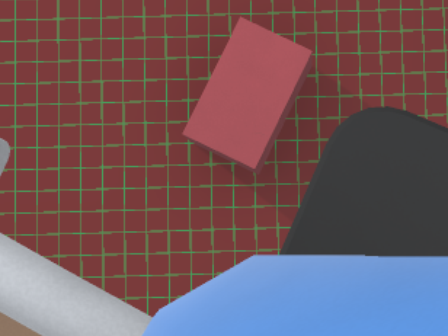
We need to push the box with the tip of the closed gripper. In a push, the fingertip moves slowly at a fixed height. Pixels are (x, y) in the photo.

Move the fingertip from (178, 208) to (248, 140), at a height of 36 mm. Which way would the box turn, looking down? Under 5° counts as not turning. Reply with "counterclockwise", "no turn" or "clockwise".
counterclockwise
